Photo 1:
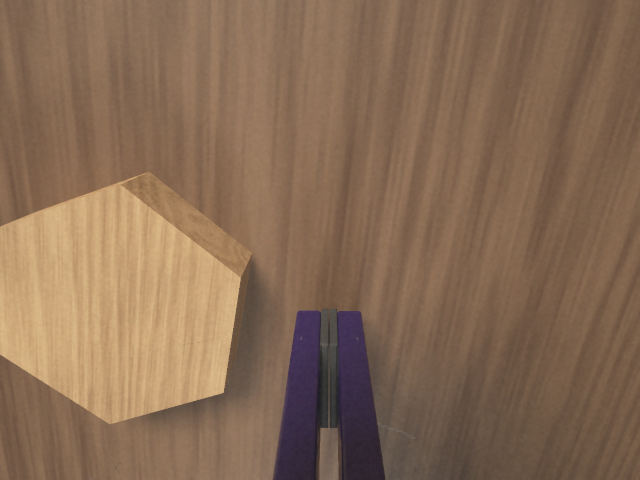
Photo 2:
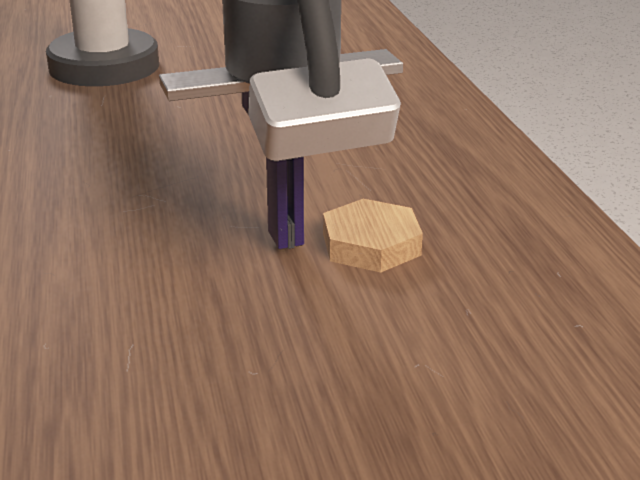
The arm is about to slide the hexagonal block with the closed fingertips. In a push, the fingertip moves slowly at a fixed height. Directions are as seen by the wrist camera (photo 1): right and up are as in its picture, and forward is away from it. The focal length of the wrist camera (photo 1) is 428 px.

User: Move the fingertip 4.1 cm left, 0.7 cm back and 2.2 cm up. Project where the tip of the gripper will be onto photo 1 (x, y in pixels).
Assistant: [152, 260]

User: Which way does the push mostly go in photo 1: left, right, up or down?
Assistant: left

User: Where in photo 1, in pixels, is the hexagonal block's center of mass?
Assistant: [128, 301]

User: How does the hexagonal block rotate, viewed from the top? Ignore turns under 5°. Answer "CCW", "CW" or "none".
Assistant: CCW
